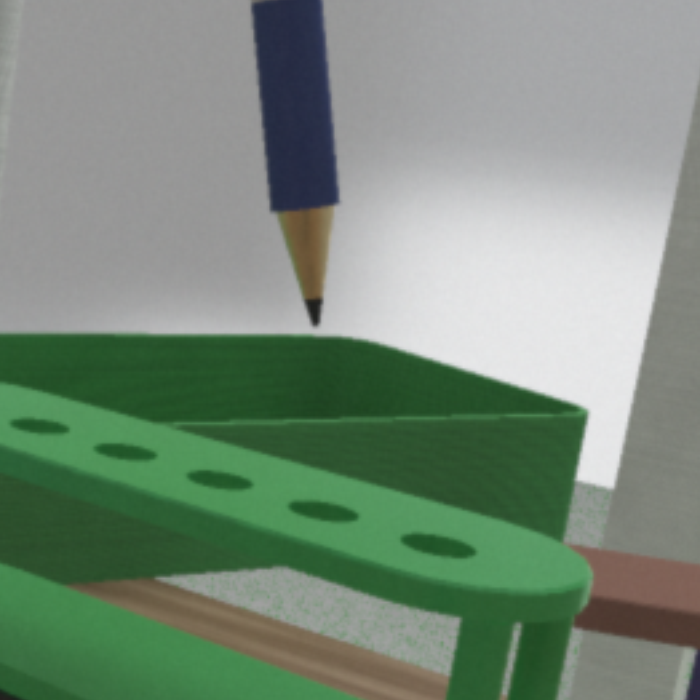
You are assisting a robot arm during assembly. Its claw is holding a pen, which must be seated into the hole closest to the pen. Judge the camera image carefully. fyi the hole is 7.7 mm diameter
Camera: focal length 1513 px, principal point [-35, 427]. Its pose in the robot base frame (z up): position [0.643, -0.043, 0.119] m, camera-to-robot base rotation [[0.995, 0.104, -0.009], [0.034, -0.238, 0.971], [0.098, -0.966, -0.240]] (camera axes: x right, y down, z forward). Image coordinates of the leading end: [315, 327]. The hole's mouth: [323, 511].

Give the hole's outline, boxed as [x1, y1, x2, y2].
[287, 500, 359, 522]
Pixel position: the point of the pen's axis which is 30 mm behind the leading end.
[290, 43]
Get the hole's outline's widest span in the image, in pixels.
73 px
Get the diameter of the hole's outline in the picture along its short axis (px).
19 px
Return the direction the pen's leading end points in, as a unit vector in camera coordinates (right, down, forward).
[0.13, 0.98, 0.17]
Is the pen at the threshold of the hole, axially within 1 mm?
no
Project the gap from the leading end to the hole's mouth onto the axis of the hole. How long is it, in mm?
19 mm
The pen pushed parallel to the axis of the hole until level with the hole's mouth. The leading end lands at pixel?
[288, 499]
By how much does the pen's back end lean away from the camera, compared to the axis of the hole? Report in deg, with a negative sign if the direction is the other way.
+1
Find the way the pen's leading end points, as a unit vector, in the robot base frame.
[0.23, -0.06, -0.97]
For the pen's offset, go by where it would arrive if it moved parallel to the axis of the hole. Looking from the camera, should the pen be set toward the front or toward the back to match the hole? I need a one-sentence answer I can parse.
It should be set toward the front.
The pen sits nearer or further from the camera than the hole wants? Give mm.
Further, 2 mm.
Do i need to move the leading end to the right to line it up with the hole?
yes
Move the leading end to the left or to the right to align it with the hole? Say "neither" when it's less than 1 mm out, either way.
right
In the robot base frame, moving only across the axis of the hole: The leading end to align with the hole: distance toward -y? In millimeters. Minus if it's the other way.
+3
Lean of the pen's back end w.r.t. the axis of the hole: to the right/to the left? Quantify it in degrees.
left, 14 degrees
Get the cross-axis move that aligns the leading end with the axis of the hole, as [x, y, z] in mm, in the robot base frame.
[3.2, -3.2, 0.0]
